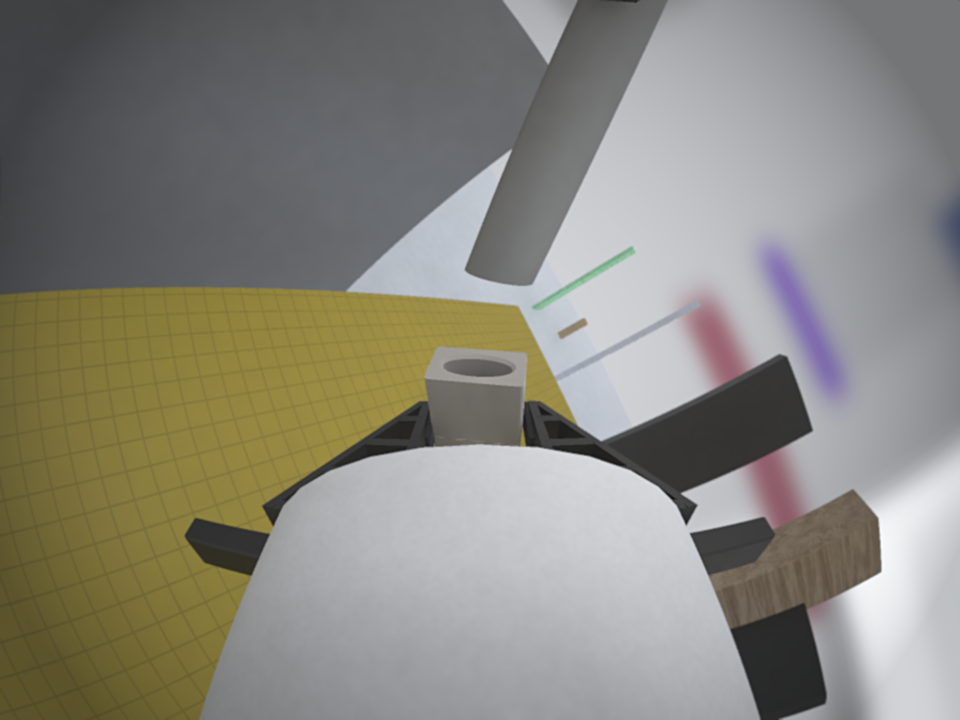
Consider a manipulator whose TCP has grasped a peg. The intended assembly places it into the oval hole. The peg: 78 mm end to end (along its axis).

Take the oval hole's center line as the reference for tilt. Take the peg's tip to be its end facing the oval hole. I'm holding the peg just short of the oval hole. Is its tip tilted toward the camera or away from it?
Away from the camera.
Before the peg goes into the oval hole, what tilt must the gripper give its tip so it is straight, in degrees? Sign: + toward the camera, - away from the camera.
+2.2°
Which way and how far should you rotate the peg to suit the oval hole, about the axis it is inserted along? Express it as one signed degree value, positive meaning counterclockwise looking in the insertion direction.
-31.6°
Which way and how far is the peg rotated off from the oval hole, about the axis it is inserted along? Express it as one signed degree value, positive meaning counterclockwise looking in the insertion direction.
+31.6°
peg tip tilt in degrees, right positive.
-21.6
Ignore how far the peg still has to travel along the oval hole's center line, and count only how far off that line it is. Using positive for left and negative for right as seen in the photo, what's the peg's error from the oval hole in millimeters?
-5 mm
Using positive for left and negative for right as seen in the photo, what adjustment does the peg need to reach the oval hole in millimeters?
+5 mm
